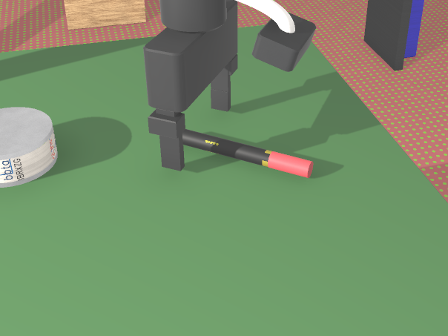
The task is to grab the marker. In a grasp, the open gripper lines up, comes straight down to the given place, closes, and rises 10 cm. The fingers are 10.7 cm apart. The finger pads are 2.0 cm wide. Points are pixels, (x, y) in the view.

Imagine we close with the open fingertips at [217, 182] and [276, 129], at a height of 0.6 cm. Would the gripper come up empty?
No.
